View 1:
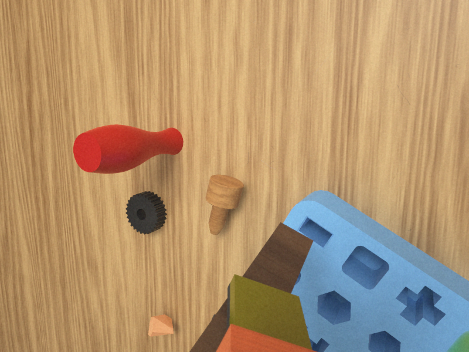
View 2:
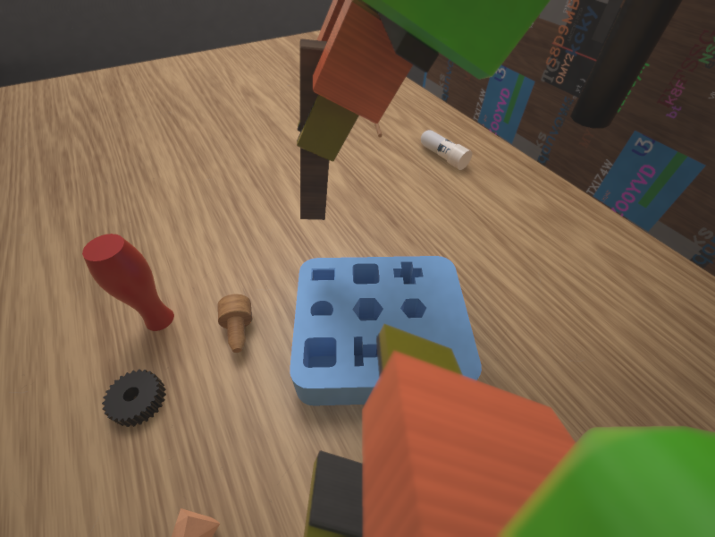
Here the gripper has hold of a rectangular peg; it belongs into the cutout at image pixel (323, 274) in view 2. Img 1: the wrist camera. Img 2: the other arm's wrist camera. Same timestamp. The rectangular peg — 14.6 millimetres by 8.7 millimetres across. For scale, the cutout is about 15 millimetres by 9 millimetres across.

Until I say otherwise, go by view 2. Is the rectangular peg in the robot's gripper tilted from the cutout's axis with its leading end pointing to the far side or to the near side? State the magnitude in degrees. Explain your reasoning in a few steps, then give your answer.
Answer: Leading end at (312, 215)
50 mm back along its center line: (315, 140)
If it were straight, that would be at (303, 138)
The difference has a component of 2.2 px to the near side
At about 1.08 px/mm, that's 2.2 / 1.08 = 2.0 mm
Its rear end leans asin(2.0 / 50) = 2° that way, so its leading end points to the far side
So: 2 degrees to the far side
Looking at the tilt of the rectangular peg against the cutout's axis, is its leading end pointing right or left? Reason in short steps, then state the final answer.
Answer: Leading end at (312, 215)
50 mm back along its center line: (315, 140)
If it were straight, that would be at (303, 138)
The difference has a component of 11.3 px right
At about 2.03 px/mm, that's 11.3 / 2.03 = 5.6 mm
Its rear end leans asin(5.6 / 50) = 6° that way, so its leading end points left
So: Left
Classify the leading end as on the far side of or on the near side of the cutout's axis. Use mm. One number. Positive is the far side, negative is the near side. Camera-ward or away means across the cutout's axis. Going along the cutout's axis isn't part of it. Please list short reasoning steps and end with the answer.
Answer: View 2: leading end at (312, 215), cutout at (323, 274)
View 1: leading end at (292, 239), cutout at (314, 232)
Let g be the gap along the axis, d the offset away from view 2's camera, and s the offset to the right in view 2
s ≈ -2.6 mm
In view 2 it looks 36.1 mm out along the axis: 0.64 g + 0.77 d + 0.01 s = 36.1
In view 1 it looks 7.7 mm out along the axis: 0.4 g - 0.89 d - 0.2 s = 7.7
Solving: g = 42.9 mm, d = 11.2 mm
So: +11.2
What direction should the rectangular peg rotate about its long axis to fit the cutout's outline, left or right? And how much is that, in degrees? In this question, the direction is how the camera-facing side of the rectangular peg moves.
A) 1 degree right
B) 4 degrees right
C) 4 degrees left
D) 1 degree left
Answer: C
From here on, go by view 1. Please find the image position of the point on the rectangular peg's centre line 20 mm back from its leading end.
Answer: (279, 262)
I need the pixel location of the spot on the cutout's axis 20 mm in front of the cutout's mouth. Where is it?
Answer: (303, 246)
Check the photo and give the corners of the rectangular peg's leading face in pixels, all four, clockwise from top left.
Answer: (281, 223), (311, 240), (303, 255), (273, 238)
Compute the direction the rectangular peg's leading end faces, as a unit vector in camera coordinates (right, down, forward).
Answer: [0.37, -0.25, 0.89]
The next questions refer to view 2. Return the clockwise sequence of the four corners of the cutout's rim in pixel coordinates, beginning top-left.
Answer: (312, 269), (334, 269), (334, 279), (311, 279)
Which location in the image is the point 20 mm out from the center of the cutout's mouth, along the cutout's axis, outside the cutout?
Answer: (321, 254)
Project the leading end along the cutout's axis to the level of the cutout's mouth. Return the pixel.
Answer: (318, 262)
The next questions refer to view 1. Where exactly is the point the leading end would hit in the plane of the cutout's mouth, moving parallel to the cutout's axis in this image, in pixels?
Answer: (319, 211)
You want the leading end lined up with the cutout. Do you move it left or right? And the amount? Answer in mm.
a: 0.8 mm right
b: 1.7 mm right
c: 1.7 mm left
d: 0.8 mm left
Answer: c
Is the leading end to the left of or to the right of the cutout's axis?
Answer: Right
